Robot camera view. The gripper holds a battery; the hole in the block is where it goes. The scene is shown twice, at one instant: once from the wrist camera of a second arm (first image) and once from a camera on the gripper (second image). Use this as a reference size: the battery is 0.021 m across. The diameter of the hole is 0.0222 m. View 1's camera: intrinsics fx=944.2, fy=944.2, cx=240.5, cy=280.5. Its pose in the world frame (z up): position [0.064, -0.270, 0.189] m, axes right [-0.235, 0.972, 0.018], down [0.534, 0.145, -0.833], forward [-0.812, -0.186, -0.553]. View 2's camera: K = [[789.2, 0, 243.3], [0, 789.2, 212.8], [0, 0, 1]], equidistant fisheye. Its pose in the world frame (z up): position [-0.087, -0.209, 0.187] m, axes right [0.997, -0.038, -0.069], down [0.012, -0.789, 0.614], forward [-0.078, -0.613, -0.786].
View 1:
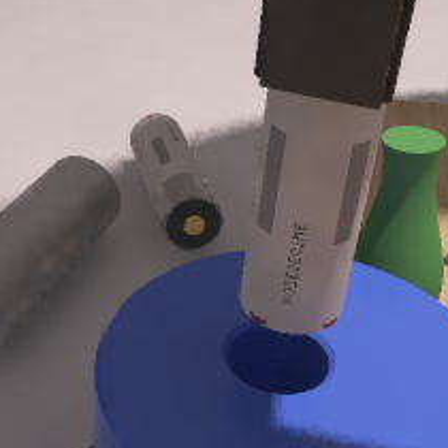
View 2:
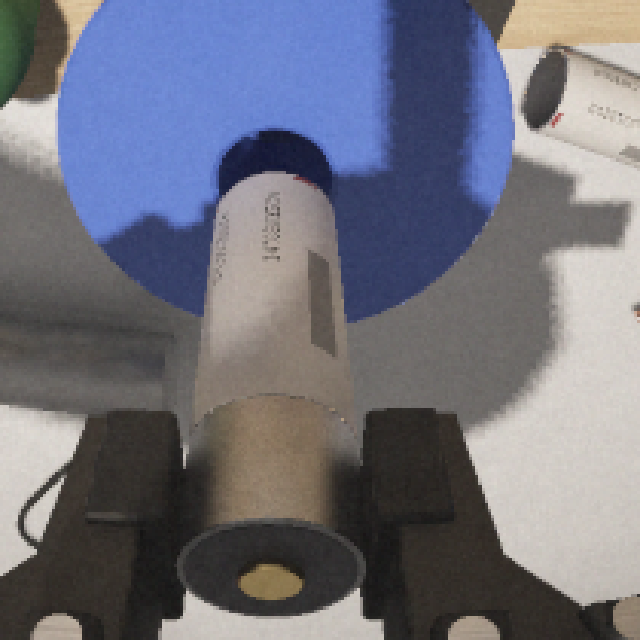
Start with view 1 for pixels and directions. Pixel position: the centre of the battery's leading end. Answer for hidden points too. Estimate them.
(290, 302)
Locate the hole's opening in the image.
(279, 354)
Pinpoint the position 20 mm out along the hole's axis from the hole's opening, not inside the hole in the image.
(292, 279)
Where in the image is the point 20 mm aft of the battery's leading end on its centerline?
(305, 220)
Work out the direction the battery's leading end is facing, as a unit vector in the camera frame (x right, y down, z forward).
[-0.11, 0.79, 0.60]
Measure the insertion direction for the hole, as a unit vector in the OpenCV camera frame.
[-0.11, 0.80, 0.60]
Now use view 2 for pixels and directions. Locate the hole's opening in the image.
(274, 184)
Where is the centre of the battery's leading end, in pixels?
(275, 223)
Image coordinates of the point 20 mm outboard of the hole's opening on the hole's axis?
(274, 243)
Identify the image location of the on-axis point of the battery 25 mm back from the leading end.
(274, 314)
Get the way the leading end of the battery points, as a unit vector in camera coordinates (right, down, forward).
[0.04, -0.53, 0.85]
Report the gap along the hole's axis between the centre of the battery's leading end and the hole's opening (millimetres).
14.4
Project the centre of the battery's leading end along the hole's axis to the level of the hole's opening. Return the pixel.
(275, 182)
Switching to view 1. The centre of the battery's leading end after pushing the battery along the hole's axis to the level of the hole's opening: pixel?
(281, 355)
